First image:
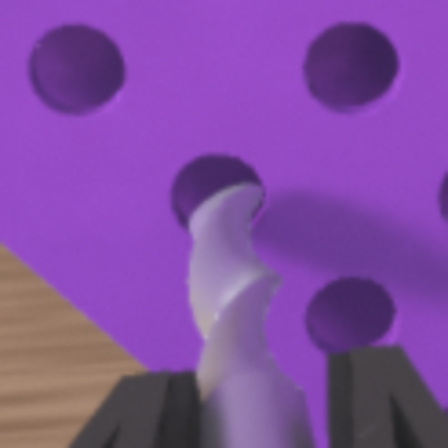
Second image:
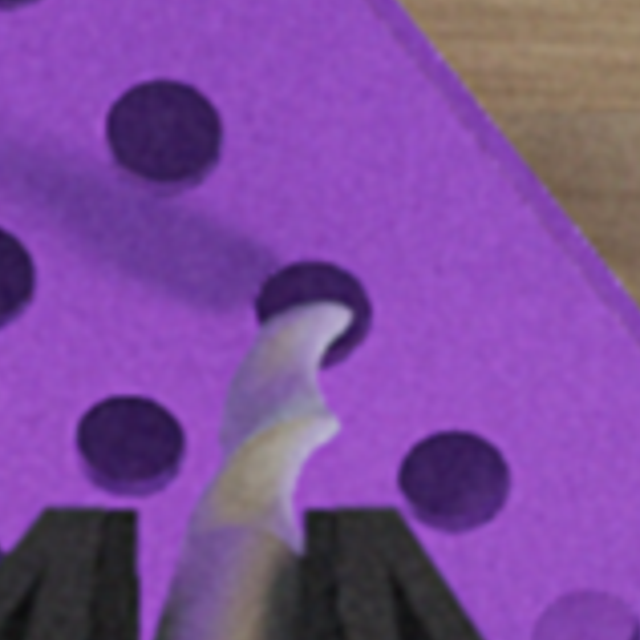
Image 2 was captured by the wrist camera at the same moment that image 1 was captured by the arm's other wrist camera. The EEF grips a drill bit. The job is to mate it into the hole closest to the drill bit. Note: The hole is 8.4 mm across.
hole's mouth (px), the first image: [218, 198]
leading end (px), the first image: [226, 209]
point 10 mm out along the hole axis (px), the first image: [211, 242]
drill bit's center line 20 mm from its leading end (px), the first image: [238, 307]
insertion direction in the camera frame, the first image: [0.00, -0.31, 0.95]
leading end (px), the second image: [300, 328]
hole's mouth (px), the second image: [311, 314]
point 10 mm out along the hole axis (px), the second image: [314, 371]
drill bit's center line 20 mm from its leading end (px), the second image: [273, 447]
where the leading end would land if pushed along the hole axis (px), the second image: [300, 314]
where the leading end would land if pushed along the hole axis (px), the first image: [227, 198]
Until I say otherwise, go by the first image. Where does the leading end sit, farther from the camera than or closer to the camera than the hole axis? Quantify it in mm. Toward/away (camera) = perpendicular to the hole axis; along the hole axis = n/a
0 mm
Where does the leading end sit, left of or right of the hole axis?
right
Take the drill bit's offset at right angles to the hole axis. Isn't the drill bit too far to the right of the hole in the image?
Yes
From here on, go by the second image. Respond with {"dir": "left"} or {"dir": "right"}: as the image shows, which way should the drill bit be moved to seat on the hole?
{"dir": "right"}
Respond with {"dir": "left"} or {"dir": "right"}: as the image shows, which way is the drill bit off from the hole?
{"dir": "left"}
